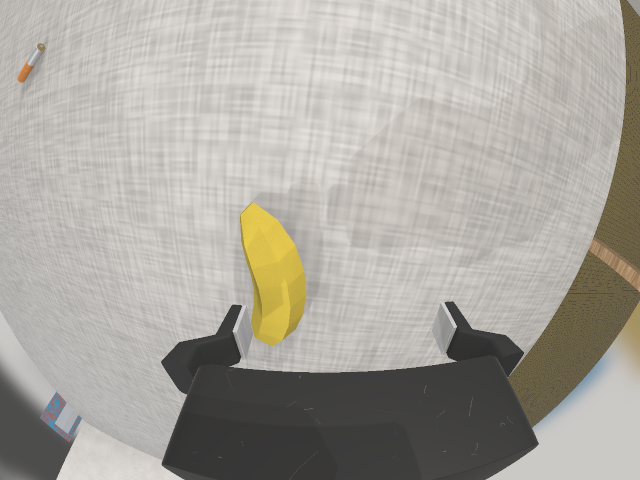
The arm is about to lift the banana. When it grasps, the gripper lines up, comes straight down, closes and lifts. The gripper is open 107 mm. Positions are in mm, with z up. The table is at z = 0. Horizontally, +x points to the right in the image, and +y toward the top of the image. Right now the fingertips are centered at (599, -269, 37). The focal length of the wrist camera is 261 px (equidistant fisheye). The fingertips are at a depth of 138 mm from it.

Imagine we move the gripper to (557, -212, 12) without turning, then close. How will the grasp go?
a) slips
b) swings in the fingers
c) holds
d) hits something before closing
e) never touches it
a

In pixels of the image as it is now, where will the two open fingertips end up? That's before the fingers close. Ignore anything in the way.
(181, 210) and (368, 205)

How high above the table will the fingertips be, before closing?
12 mm
